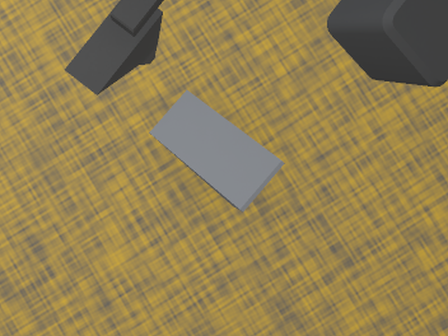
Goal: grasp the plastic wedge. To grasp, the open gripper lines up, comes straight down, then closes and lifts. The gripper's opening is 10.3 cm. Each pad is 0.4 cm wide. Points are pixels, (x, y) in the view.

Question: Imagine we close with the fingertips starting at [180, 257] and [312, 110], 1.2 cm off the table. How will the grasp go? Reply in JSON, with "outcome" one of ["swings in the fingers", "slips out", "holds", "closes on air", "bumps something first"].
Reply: {"outcome": "holds"}
